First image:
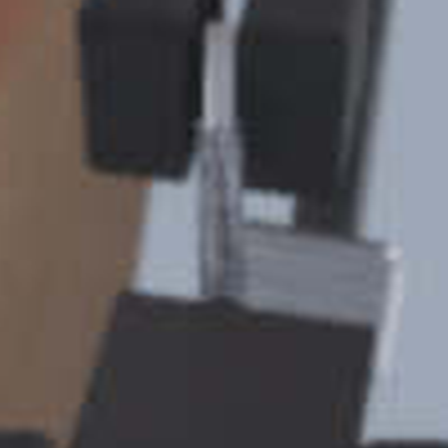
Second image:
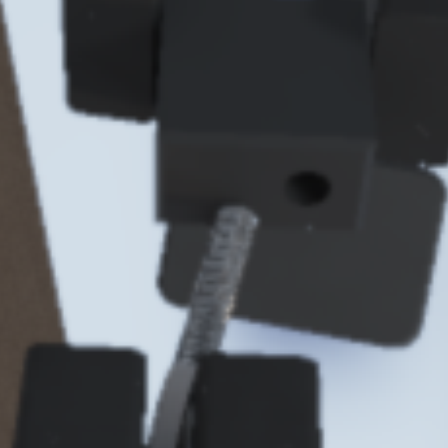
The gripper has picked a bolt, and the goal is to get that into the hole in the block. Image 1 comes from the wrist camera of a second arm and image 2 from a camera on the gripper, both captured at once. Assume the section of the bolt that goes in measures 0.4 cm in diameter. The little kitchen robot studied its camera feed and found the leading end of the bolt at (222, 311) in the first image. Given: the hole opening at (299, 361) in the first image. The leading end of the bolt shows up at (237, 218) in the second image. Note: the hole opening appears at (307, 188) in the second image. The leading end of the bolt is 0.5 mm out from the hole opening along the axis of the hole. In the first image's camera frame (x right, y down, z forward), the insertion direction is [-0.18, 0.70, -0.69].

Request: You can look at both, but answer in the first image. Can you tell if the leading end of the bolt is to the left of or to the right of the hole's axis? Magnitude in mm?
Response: Left, 7.1 mm

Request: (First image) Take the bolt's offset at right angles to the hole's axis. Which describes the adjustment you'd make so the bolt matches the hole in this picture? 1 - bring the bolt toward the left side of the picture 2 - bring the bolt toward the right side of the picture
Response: 2

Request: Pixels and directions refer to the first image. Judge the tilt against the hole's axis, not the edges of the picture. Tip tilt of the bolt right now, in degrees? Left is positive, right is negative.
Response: -11°

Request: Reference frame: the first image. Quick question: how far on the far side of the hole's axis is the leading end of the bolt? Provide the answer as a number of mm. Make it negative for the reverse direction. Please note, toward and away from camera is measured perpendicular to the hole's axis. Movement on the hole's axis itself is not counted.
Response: -3.2

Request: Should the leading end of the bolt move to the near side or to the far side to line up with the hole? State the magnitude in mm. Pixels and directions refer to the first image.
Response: Far side, 3.2 mm
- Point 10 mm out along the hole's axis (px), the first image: (316, 278)
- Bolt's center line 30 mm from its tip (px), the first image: (218, 84)
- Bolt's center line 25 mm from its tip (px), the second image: (180, 410)
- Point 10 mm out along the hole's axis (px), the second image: (309, 262)
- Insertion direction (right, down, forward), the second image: [0.04, -0.72, 0.69]
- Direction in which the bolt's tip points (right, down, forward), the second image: [0.24, -0.70, 0.67]
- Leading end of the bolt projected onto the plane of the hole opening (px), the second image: (237, 215)
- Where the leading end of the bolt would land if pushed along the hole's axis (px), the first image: (221, 316)

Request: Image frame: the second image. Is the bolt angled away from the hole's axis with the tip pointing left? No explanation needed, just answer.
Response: No

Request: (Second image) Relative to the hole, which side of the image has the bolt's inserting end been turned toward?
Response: Right

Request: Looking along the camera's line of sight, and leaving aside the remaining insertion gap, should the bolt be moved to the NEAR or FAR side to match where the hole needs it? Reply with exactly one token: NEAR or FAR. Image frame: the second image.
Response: NEAR

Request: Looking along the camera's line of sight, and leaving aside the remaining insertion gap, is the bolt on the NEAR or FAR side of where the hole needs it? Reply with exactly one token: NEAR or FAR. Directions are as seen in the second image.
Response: FAR
